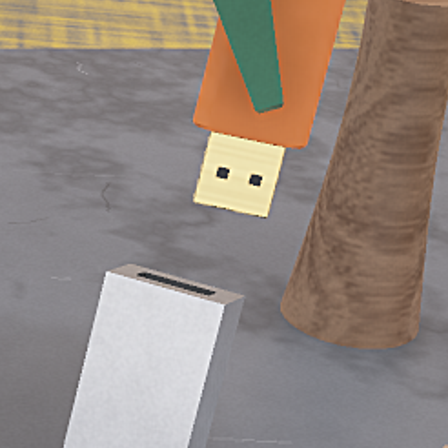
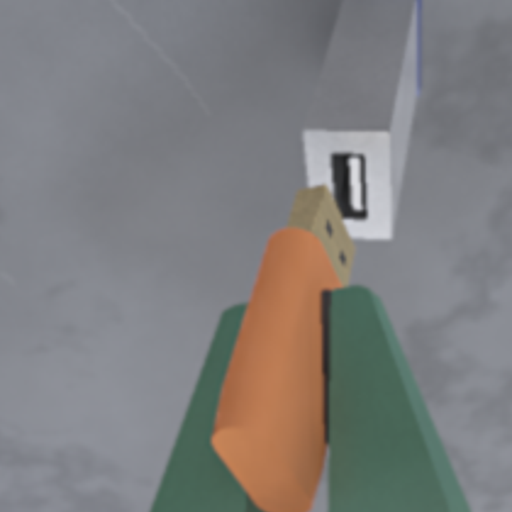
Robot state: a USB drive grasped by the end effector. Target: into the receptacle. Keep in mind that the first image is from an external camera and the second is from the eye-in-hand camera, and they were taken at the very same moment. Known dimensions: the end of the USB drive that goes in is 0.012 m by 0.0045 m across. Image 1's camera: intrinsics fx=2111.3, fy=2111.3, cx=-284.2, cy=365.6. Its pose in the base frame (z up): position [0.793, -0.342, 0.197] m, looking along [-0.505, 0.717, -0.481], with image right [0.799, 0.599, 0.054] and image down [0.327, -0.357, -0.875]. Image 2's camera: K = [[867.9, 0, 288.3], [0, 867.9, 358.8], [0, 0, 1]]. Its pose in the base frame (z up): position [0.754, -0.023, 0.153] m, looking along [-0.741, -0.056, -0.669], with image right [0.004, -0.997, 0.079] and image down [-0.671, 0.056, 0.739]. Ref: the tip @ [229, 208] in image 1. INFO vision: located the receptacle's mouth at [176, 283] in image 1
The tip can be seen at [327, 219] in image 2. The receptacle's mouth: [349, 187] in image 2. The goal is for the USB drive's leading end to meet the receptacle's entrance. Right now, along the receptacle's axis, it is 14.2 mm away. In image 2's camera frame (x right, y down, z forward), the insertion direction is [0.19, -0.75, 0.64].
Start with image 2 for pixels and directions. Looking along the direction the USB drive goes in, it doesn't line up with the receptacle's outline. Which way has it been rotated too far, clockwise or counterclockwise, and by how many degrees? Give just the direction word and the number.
counterclockwise 17
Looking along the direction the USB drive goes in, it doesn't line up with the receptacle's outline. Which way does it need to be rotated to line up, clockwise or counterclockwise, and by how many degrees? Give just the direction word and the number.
clockwise 17
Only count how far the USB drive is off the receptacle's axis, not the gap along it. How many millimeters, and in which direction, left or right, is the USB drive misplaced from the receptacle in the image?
2.1 mm, left
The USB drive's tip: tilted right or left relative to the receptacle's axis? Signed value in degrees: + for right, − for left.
0
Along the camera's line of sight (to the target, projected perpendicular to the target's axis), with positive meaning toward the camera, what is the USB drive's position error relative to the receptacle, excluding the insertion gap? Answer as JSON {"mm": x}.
{"mm": 5.0}
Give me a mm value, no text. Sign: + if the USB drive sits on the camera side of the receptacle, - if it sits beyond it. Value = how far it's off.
5.0
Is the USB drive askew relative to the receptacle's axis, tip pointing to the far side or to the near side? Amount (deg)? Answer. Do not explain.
0 deg
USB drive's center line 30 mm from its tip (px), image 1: [277, 26]
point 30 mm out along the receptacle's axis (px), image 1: [221, 105]
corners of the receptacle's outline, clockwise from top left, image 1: [134, 275], [144, 271], [217, 292], [208, 296]
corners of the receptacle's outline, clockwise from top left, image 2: [329, 152], [364, 153], [368, 220], [335, 219]
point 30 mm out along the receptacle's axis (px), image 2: [316, 328]
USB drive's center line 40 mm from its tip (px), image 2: [269, 453]
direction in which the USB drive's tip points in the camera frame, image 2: [0.19, -0.75, 0.64]
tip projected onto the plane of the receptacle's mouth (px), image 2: [342, 158]
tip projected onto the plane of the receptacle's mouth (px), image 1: [208, 291]
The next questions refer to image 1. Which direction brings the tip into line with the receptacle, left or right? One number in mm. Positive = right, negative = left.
-5.4
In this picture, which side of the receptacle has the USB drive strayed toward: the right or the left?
It has strayed toward the right.
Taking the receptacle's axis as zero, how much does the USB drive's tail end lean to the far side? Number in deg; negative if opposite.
0
